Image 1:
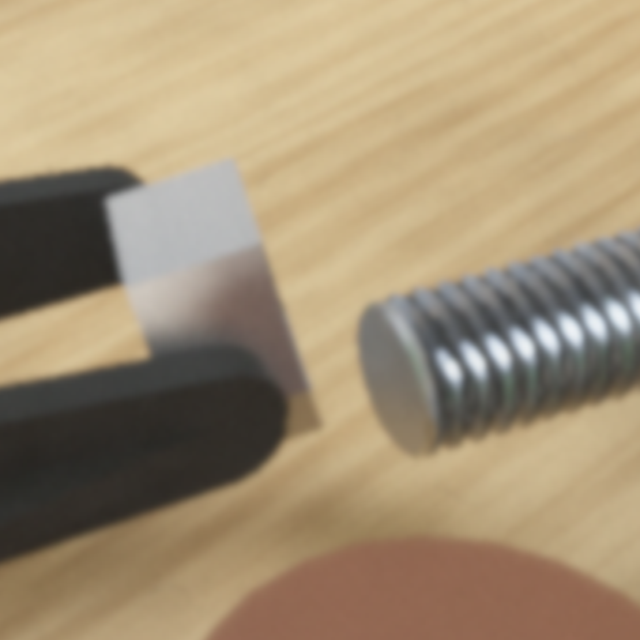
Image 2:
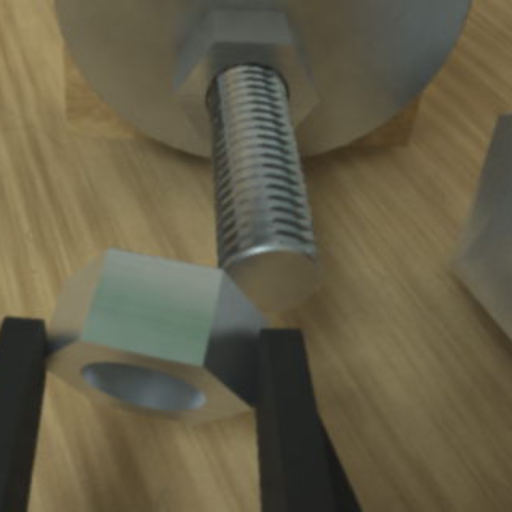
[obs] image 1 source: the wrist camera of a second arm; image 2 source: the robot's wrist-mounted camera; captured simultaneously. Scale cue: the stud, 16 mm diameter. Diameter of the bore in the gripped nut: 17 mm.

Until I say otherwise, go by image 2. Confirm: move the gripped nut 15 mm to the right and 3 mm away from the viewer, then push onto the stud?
No. Tilt the gripped nut's rear end 12.9° to the right and 13.0° toward the viewer, pivoting on its leading end. Then make that move, and push it straight on.
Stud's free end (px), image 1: [389, 380]
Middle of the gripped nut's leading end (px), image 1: [280, 292]
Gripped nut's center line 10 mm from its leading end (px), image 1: [187, 323]
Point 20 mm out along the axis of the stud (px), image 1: [193, 436]
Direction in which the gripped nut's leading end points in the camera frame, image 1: [0.95, -0.32, -0.05]
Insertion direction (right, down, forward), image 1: [0.94, -0.22, 0.25]
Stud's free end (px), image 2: [270, 283]
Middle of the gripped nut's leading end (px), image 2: [165, 300]
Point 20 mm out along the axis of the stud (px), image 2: [283, 396]
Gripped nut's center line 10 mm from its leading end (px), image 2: [148, 364]
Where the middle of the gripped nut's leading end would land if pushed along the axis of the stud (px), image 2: [166, 276]
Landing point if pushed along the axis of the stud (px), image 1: [321, 281]
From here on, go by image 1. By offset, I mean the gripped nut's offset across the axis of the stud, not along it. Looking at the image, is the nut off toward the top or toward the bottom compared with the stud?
It's off toward the top of the image.
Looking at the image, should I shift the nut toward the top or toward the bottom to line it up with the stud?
Shift it toward the bottom of the image.
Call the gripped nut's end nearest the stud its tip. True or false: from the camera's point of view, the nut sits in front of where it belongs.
False
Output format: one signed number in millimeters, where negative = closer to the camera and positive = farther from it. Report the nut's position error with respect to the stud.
11
